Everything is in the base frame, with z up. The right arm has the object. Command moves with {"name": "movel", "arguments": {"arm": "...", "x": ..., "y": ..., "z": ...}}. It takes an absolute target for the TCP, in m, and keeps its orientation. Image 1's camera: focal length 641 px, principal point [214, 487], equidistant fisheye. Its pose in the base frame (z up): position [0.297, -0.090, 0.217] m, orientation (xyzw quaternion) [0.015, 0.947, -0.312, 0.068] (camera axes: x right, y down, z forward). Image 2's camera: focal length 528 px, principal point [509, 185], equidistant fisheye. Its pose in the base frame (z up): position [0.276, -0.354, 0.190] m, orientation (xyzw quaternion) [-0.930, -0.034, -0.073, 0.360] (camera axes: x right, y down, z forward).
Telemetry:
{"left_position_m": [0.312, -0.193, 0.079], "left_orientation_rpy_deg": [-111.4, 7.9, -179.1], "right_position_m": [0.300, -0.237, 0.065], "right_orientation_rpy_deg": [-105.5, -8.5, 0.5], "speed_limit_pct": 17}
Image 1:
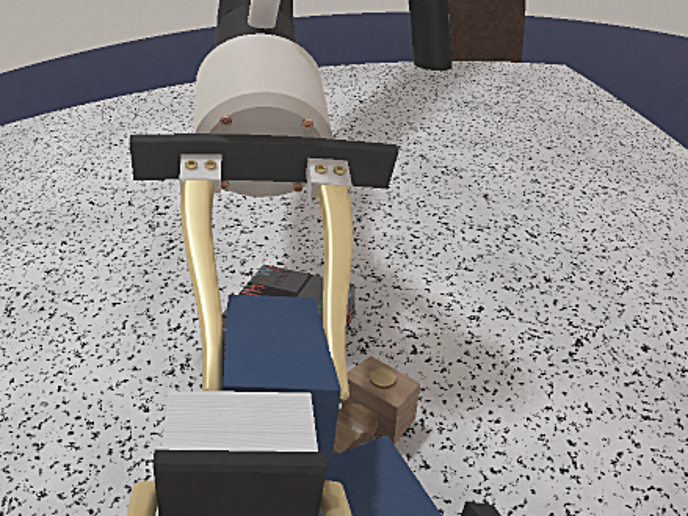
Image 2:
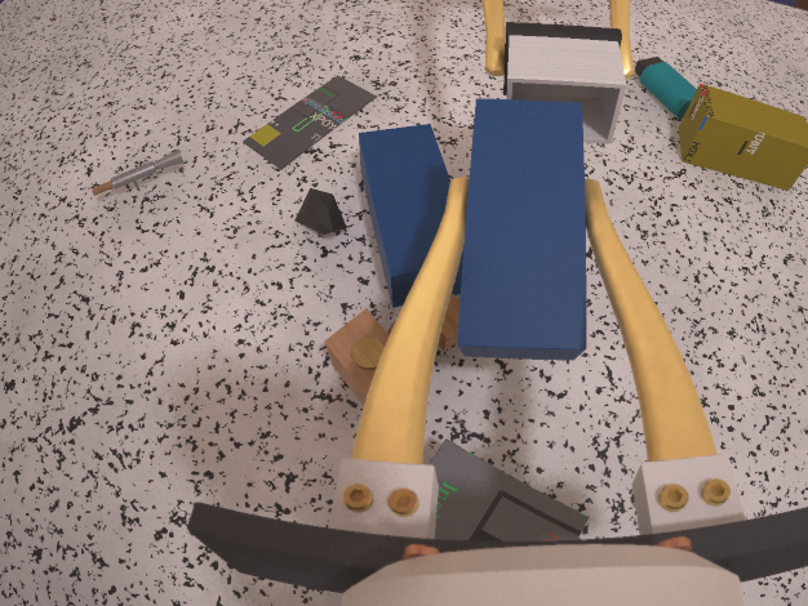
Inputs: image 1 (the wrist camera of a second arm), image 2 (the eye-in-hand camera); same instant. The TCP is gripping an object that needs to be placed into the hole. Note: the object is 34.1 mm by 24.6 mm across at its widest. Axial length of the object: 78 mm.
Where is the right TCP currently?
[0.300, -0.237, 0.065]

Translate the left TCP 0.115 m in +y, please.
{"name": "movel", "arguments": {"arm": "left", "x": 0.312, "y": -0.078, "z": 0.079}}
